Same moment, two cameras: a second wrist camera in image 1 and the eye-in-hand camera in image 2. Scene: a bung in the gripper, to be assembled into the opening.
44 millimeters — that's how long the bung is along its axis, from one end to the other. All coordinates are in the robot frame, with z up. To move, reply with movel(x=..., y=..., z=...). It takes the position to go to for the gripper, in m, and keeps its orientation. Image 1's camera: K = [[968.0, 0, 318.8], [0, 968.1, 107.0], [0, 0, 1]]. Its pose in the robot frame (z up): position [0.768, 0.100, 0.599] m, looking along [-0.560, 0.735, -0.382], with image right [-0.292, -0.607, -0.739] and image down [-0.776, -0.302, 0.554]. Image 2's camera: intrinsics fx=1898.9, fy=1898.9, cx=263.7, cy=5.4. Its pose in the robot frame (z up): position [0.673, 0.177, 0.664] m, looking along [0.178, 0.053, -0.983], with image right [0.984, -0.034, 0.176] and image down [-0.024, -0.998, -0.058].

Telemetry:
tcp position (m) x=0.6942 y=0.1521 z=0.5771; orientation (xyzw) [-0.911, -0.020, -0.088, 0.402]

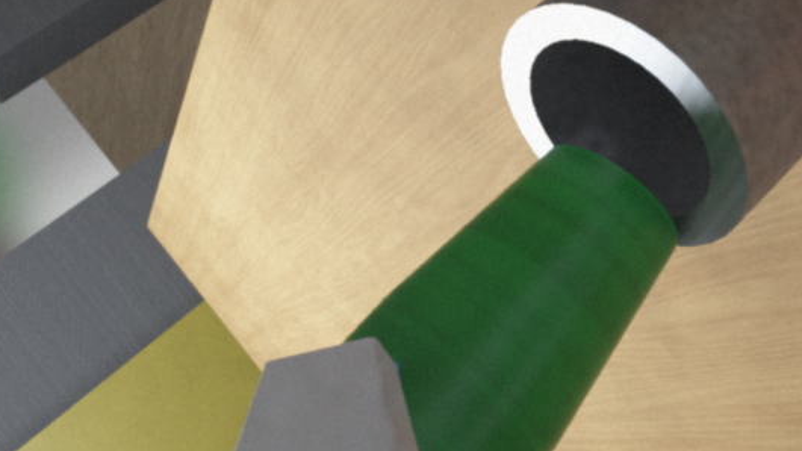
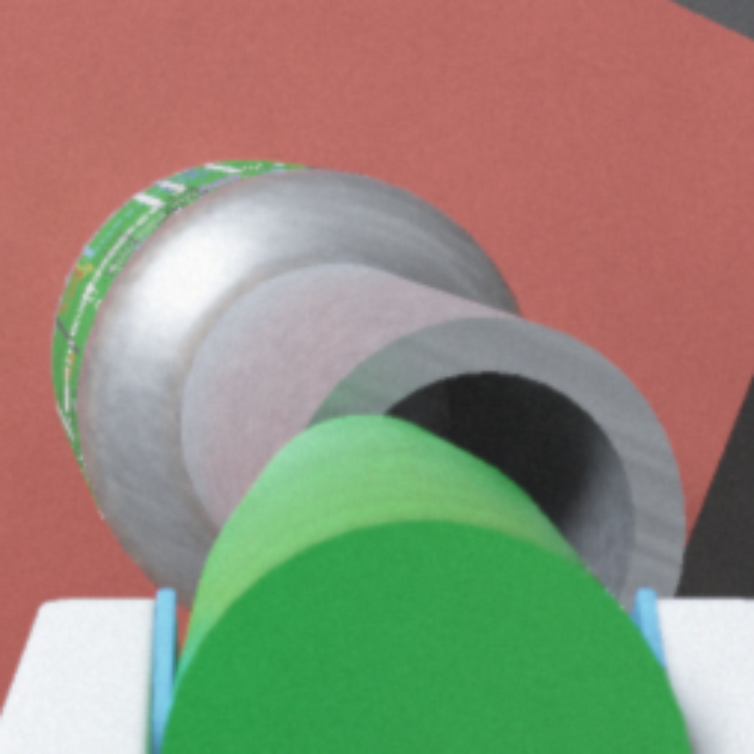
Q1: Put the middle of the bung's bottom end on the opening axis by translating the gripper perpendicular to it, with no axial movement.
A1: movel(x=0.7023, y=0.1516, z=0.5771)
